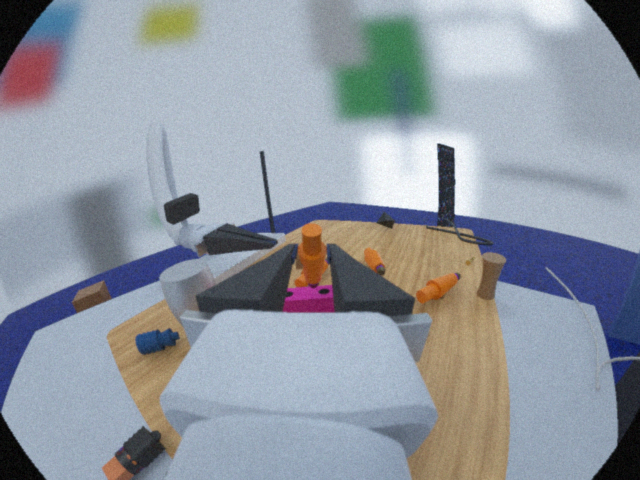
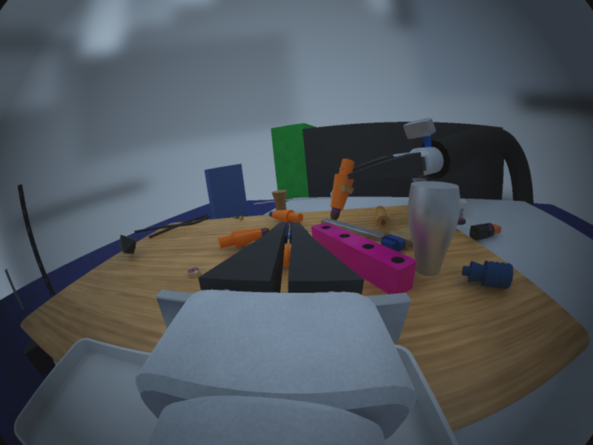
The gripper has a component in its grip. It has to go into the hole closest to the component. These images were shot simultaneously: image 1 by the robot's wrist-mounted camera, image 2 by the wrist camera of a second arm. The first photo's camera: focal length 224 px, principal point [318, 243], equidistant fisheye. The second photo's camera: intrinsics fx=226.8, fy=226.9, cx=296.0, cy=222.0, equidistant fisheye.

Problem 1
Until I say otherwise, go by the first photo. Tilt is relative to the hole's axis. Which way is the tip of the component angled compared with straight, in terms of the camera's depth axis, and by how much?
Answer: Away from the camera, 26°
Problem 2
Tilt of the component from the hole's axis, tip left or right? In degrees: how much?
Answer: 4 deg left
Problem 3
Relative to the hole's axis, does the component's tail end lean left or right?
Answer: right
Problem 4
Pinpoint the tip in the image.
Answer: [313, 285]
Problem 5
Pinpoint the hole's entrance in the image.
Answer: [323, 291]
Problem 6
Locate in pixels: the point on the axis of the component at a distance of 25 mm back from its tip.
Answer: [312, 271]
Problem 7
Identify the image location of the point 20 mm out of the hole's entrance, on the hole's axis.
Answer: [322, 275]
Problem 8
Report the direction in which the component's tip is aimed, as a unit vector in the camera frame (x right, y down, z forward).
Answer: [0.00, 0.71, 0.71]
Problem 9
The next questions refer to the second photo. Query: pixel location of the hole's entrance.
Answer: [326, 227]
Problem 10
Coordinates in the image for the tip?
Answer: [333, 219]
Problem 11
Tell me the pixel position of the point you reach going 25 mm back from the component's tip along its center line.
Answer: [338, 200]
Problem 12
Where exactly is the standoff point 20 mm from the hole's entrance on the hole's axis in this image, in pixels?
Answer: [325, 212]
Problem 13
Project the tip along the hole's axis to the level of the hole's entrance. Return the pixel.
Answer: [333, 228]
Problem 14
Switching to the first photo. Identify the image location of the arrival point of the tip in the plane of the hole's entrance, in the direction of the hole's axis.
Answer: [314, 294]
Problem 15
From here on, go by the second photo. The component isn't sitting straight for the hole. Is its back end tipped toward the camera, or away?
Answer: Away
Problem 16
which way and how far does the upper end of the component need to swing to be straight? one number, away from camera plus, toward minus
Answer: -19°
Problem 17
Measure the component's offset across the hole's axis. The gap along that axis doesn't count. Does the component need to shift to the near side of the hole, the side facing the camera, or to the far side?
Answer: far
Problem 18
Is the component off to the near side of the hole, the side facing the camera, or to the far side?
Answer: near
